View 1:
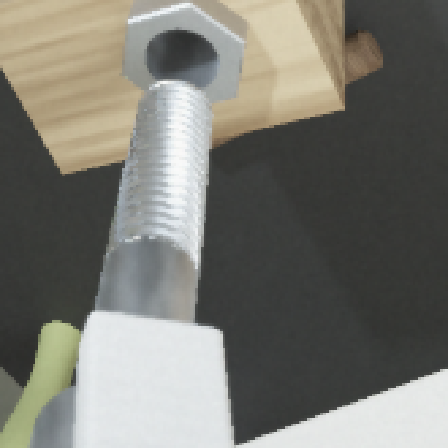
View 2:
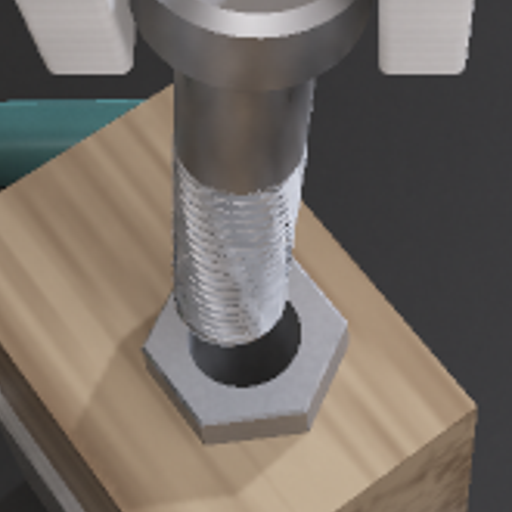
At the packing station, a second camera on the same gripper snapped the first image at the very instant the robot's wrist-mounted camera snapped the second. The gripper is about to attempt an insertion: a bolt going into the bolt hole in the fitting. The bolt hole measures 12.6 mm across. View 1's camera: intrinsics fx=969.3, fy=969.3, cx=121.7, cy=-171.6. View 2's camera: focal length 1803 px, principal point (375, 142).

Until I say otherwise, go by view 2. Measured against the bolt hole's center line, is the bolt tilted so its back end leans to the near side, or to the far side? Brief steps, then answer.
Tip at (229, 294)
50 mm back along its center line: (246, 42)
If it were straight, that would be at (179, 23)
The difference has a component of 28.0 px to the near side
At about 10.38 px/mm, that's 28.0 / 10.38 = 2.7 mm
Its back end leans asin(2.7 / 50) = 3° that way, so its tip points to the far side
Answer: Near side
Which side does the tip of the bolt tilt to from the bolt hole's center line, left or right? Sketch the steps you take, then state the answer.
Tip at (229, 294)
50 mm back along its center line: (246, 42)
If it were straight, that would be at (179, 23)
The difference has a component of 62.1 px right
At about 12.57 px/mm, that's 62.1 / 12.57 = 4.9 mm
Its back end leans asin(4.9 / 50) = 6° that way, so its tip points left
Answer: Left
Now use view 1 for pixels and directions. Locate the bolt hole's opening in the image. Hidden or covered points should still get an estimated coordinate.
(181, 60)
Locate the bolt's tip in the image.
(175, 111)
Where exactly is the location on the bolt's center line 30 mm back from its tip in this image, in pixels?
(154, 248)
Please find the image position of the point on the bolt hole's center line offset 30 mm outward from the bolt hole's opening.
(151, 192)
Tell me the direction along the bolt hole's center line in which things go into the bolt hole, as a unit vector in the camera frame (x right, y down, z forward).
[0.19, -0.39, 0.90]
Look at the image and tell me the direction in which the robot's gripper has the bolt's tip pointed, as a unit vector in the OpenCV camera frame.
[0.14, -0.31, 0.94]
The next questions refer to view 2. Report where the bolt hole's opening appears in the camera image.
(244, 334)
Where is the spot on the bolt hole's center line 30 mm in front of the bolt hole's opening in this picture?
(221, 203)
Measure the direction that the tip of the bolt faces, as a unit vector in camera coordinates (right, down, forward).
[-0.10, 0.48, 0.87]
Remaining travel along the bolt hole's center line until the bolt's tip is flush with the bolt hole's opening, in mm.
11.6 mm
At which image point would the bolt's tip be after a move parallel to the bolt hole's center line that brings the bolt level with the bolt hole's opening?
(238, 340)
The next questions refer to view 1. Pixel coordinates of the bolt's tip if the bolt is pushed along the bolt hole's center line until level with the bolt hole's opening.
(185, 65)
